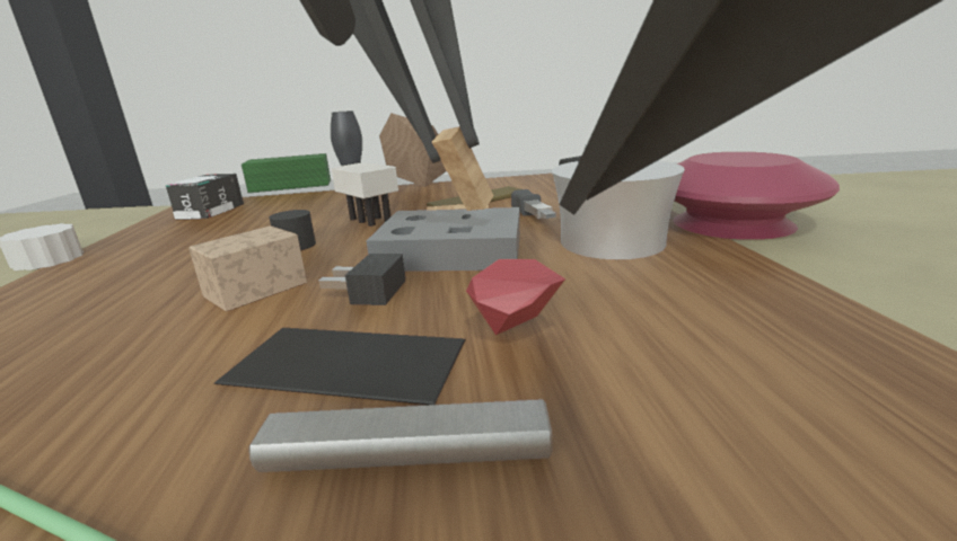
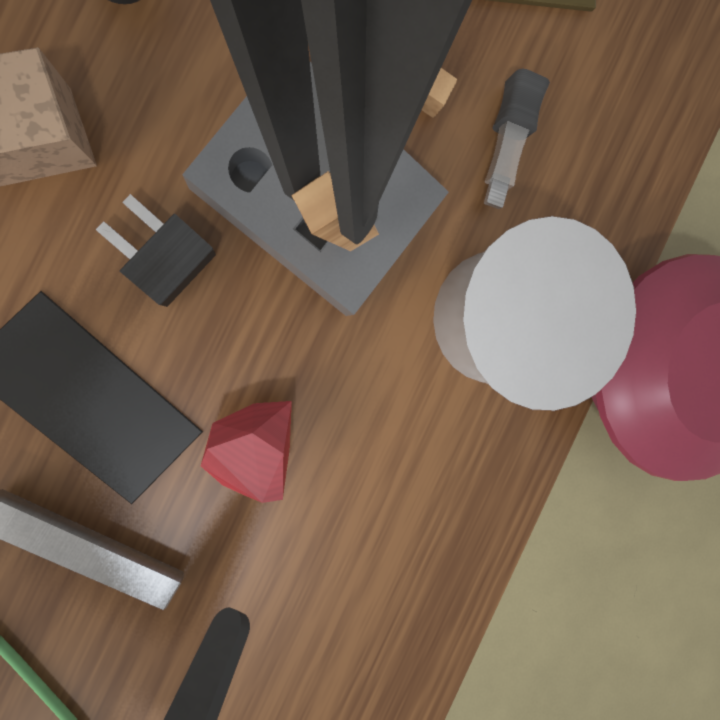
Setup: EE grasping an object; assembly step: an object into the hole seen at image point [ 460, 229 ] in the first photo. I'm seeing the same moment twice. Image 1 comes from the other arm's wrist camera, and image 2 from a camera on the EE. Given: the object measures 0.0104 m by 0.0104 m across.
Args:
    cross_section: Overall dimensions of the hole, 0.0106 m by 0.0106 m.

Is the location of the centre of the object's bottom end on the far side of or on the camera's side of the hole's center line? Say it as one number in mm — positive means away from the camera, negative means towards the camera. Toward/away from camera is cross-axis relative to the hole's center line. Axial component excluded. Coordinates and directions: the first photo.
3.6
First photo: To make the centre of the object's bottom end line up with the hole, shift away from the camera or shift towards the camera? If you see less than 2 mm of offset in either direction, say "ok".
towards
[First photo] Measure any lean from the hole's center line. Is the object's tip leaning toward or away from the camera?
It's leaning away from the camera.
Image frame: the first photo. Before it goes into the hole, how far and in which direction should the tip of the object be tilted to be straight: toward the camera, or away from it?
16° toward the camera
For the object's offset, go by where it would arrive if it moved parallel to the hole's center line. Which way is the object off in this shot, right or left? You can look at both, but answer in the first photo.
It's off to the right.
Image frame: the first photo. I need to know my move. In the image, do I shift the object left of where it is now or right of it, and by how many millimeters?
Left of it, 10.5 mm
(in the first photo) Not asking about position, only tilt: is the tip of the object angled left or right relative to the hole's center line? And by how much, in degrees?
20 degrees right
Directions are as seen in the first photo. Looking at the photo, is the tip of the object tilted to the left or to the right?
To the right.
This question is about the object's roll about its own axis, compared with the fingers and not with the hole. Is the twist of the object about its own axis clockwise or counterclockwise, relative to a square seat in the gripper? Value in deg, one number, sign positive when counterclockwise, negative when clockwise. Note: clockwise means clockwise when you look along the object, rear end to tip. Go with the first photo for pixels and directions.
-26
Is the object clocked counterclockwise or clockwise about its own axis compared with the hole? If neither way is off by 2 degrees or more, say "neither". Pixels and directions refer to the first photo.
clockwise
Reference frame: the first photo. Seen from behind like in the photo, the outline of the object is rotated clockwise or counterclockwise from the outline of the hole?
clockwise
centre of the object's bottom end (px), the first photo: [480, 203]
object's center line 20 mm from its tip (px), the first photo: [463, 168]
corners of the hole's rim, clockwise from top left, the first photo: [450, 226], [472, 225], [469, 232], [447, 232]
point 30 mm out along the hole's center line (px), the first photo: [455, 166]
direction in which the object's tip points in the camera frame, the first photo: [0.39, 0.72, 0.57]
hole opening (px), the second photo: [317, 226]
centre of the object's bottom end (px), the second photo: [357, 228]
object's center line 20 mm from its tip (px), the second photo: [340, 216]
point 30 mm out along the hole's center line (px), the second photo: [332, 203]
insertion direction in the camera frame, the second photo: [-0.21, -0.08, 0.98]
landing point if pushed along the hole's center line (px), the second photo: [350, 235]
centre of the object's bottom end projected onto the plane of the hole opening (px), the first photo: [481, 225]
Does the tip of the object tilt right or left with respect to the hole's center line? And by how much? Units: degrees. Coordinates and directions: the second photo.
25 degrees right
